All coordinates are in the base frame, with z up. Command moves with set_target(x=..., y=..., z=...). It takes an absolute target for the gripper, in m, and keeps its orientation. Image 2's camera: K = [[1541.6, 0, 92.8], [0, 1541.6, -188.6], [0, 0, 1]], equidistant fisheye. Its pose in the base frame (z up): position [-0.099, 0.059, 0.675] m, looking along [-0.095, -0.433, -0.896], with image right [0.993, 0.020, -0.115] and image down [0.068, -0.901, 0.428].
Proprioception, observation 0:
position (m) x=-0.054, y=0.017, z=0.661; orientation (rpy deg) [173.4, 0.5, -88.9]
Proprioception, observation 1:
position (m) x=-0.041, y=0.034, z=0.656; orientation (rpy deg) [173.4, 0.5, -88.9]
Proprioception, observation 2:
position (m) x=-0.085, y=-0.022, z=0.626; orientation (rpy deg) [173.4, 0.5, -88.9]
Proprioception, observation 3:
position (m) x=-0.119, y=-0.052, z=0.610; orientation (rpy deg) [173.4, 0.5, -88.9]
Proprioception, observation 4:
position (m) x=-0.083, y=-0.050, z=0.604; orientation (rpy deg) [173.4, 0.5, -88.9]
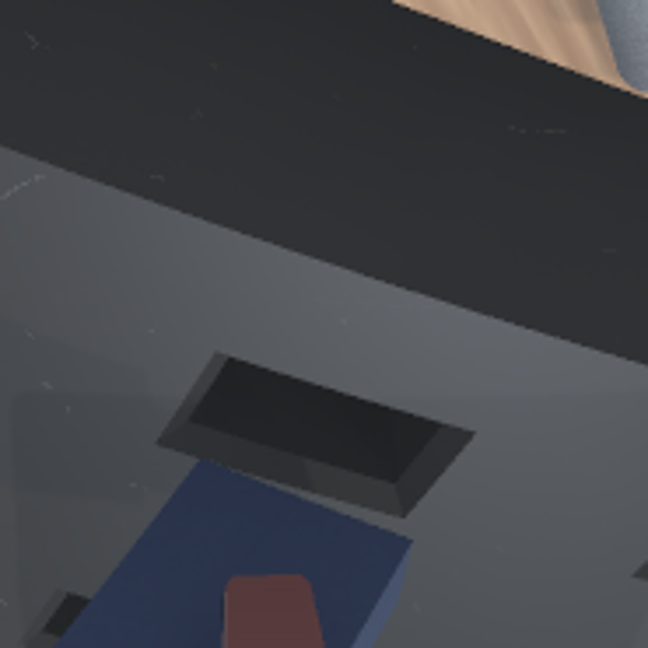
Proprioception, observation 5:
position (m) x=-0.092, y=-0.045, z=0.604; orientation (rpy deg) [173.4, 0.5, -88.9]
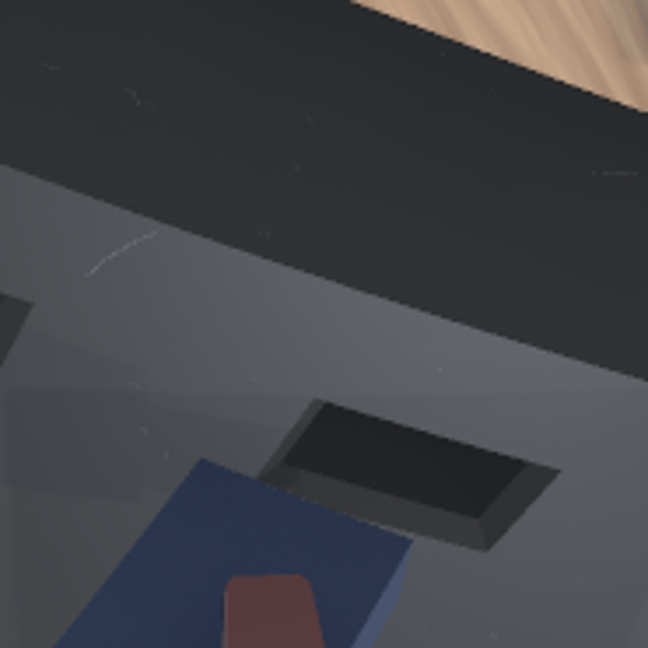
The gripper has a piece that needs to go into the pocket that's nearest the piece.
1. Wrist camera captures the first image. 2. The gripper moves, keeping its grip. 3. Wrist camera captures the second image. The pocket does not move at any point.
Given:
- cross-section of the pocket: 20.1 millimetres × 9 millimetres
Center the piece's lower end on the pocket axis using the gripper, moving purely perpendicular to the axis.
set_target(x=-0.083, y=-0.045, z=0.604)
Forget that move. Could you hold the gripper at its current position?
set_target(x=-0.092, y=-0.045, z=0.604)
